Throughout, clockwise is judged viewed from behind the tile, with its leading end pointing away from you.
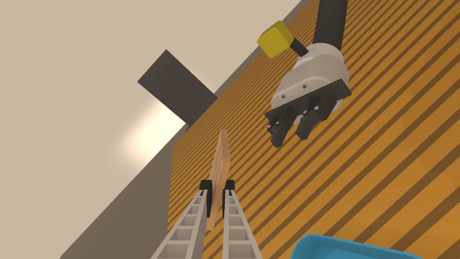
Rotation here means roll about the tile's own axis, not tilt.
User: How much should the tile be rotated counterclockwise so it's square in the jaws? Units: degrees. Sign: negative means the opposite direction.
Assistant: +13.5
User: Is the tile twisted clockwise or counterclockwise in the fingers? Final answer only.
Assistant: Clockwise
